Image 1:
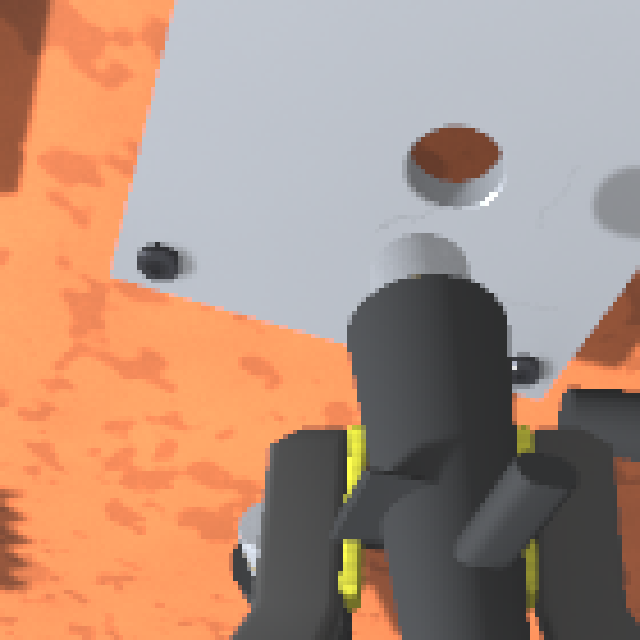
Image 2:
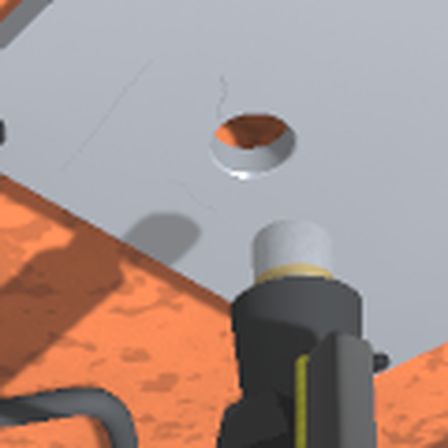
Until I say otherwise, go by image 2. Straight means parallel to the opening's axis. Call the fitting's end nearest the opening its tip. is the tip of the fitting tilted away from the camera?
no
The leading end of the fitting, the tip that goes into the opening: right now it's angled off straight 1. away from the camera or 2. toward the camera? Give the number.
2
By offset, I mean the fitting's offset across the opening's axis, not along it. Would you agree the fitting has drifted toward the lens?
Yes
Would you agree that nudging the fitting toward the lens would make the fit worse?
Yes
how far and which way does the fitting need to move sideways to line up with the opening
3.4 mm left
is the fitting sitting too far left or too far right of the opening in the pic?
too far right
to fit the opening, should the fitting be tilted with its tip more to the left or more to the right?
left
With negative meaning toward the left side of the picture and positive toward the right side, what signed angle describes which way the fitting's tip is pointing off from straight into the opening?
+3°
